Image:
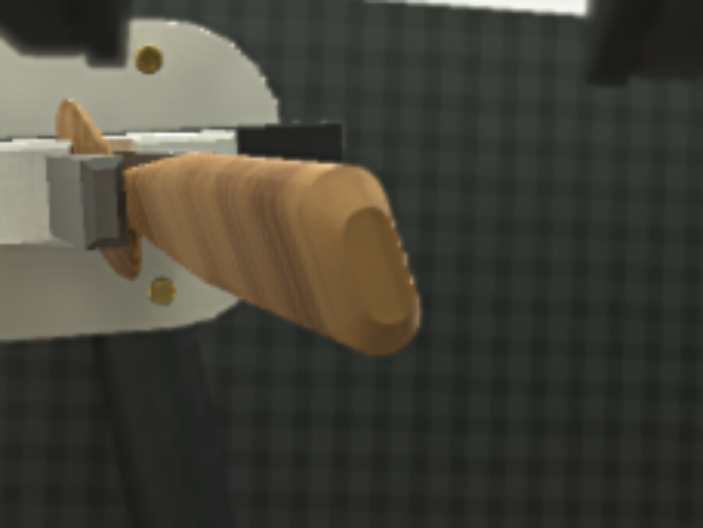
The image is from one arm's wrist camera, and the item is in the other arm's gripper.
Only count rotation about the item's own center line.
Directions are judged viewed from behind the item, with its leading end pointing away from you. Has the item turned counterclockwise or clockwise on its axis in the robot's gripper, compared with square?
clockwise
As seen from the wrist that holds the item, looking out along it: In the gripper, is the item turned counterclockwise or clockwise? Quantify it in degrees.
16° clockwise
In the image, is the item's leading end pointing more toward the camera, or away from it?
toward
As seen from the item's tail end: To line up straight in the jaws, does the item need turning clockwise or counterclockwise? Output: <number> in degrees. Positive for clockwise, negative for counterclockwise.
-16
